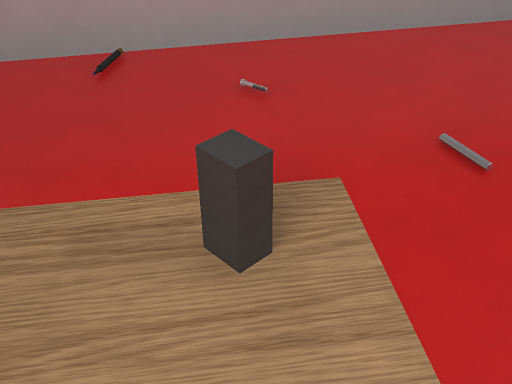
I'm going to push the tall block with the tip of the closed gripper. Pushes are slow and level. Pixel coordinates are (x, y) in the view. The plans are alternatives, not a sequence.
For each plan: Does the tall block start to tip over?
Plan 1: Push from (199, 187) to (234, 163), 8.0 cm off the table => Yes.
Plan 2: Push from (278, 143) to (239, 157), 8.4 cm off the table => Yes.
